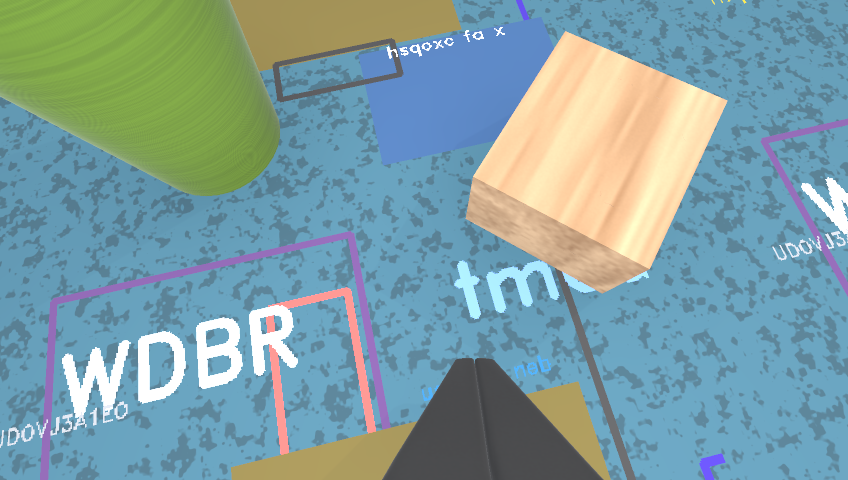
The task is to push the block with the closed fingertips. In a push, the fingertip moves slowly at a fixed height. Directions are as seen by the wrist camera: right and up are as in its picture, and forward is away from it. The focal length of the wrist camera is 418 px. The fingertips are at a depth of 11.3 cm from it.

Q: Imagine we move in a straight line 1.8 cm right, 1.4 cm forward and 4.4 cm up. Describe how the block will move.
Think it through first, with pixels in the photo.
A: The push goes from [474, 363] to [526, 204].
In the photo, it goes mostly up.
The center of mass is at [584, 165].
The push's line passes left of the center of mass.
Pushing up, left of the center of mass, turns it clockwise.
Answer: It slides, and turns clockwise by about 5° (seen from above).
